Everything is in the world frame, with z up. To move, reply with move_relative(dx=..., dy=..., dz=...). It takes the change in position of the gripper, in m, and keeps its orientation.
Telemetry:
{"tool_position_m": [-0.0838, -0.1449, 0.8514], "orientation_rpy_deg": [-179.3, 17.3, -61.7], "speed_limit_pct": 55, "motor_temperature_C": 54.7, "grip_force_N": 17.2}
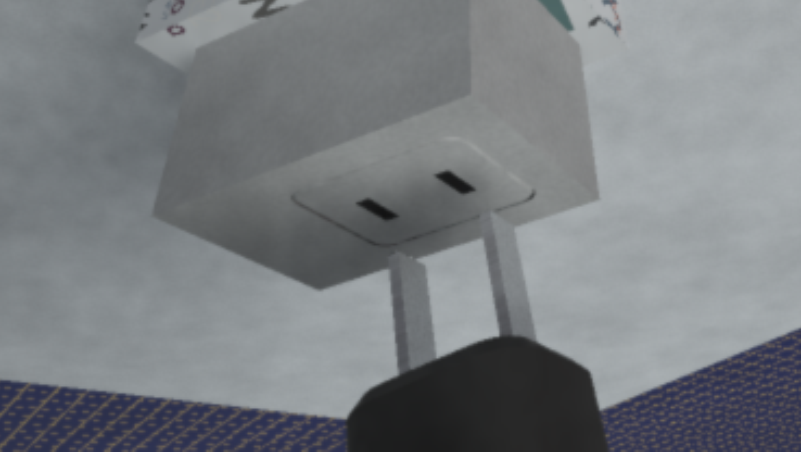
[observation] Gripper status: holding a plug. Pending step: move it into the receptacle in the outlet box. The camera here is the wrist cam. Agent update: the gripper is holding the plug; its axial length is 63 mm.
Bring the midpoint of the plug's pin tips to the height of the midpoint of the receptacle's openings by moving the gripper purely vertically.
move_relative(dx=0.0000, dy=0.0000, dz=-0.0089)
